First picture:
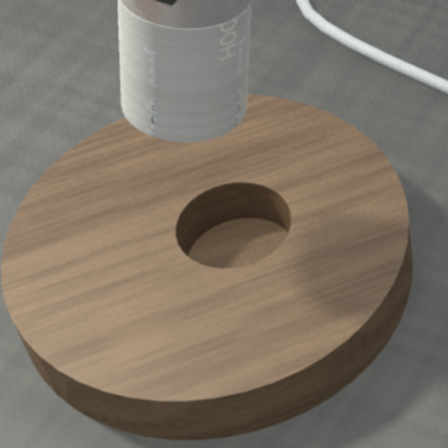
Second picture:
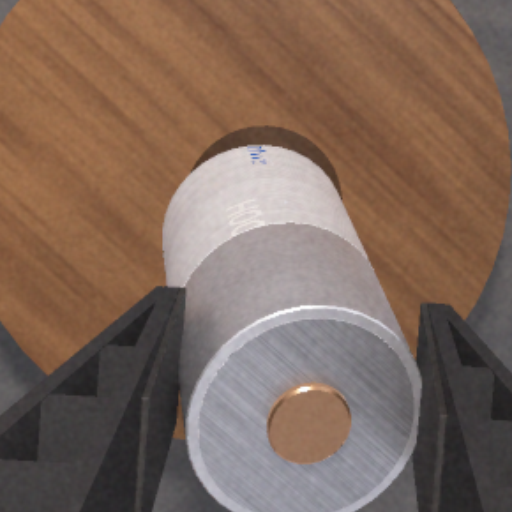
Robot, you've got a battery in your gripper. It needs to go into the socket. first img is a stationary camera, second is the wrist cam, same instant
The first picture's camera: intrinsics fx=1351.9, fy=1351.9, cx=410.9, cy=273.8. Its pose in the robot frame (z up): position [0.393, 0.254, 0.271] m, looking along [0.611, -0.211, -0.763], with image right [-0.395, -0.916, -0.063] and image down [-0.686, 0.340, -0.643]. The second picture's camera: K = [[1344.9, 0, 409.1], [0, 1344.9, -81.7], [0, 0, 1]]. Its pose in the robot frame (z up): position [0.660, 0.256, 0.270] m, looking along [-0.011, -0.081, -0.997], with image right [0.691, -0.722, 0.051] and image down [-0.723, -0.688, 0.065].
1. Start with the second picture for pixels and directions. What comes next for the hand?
Swing the battery's back end 11° left and 5° towards the camera, pivoting on its leading end. Move the battery 6 mm away from the camera. Then push it straight in.
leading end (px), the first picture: [184, 105]
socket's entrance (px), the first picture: [233, 224]
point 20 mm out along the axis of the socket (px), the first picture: [218, 162]
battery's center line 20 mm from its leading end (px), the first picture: [184, 24]
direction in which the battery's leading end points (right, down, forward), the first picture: [-0.12, 0.72, 0.68]
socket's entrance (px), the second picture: [263, 203]
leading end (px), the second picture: [254, 231]
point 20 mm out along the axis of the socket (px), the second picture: [255, 239]
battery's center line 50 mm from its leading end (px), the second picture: [308, 420]
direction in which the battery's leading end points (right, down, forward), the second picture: [-0.23, -0.18, 0.96]
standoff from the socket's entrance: 34 mm
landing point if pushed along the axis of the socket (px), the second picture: [267, 170]
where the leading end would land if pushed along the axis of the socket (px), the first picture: [213, 215]
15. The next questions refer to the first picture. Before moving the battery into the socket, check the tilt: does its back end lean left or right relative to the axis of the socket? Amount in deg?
right, 12°
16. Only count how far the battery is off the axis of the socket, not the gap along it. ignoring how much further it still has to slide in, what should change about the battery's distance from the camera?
make it closer
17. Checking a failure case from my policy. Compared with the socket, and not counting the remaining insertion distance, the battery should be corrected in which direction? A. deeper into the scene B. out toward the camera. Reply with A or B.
B
